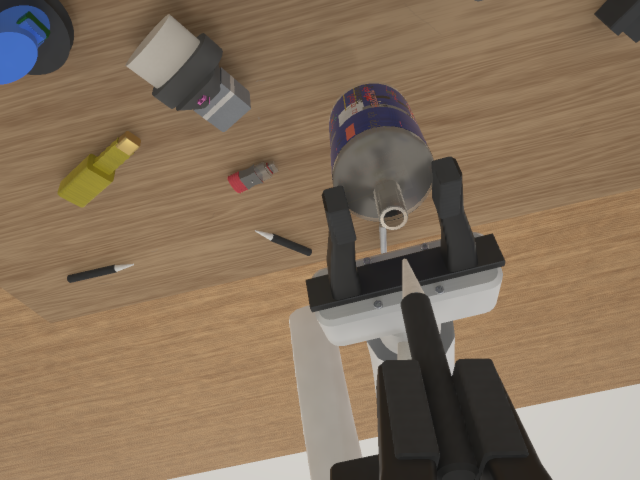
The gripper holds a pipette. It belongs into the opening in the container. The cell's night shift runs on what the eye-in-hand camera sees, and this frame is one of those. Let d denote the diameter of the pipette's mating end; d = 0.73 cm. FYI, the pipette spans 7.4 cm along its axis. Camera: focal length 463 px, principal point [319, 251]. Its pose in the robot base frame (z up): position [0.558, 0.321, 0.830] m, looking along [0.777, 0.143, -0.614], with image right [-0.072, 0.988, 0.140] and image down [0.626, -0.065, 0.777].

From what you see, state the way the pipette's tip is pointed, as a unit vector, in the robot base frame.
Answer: [0.25, 0.15, -0.96]
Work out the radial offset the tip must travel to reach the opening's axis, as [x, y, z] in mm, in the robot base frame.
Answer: [0.0, -0.2, 0.0]
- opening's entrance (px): [393, 218]
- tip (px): [404, 260]
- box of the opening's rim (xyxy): [383, 209, 404, 227]
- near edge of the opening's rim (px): [391, 210]
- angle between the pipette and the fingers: 0°
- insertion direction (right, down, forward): [-0.01, -0.60, 0.80]
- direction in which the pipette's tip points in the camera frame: [0.00, -0.60, 0.80]
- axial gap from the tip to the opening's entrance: 26.1 mm
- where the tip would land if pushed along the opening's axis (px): [394, 218]
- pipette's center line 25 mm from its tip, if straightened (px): [417, 312]
